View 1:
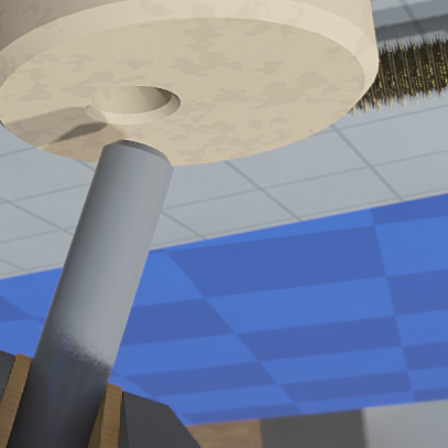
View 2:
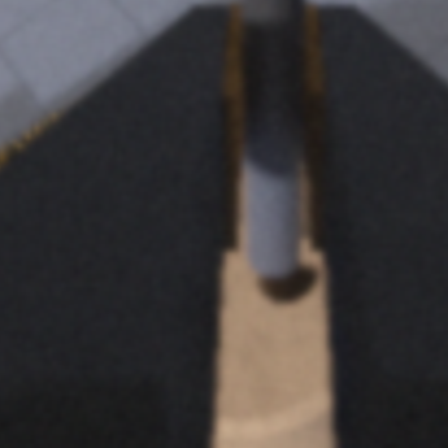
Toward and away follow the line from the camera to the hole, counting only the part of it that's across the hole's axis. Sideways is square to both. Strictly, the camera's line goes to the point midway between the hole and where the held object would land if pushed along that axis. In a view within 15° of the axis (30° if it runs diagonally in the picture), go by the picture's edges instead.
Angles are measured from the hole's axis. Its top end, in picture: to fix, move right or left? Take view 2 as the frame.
left
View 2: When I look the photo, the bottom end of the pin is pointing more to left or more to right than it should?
left
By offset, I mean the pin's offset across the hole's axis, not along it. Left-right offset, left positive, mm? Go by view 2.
0.7 mm
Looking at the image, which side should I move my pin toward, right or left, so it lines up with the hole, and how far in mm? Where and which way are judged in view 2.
Right, 0.7 mm
